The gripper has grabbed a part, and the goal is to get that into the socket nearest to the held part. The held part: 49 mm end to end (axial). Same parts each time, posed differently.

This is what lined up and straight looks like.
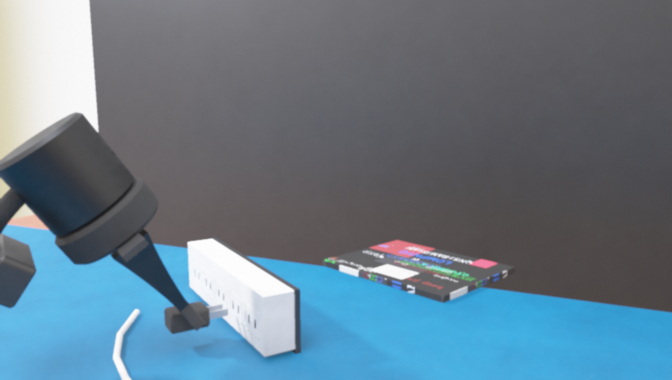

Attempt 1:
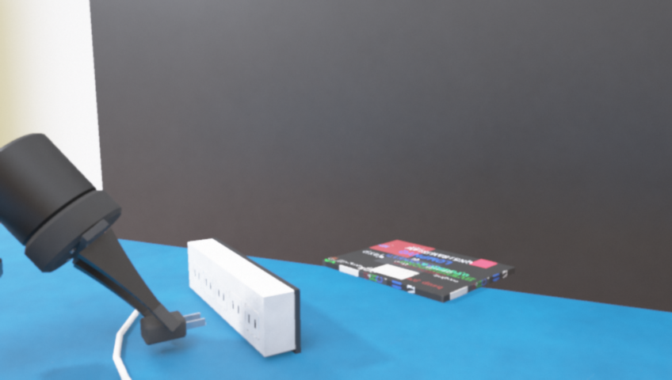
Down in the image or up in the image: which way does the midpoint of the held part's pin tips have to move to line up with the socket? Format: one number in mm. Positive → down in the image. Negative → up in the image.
-4
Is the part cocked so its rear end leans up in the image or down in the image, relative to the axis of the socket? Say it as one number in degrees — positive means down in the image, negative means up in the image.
0

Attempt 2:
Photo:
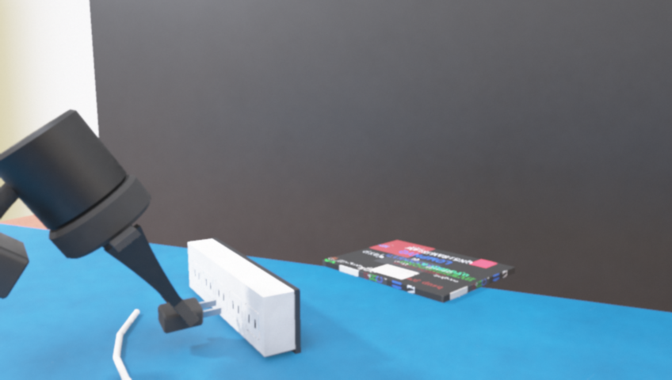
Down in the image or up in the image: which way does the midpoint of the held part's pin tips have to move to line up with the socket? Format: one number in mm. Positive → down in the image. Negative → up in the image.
+4
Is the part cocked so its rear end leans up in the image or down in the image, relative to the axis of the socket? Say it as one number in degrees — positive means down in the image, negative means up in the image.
+2
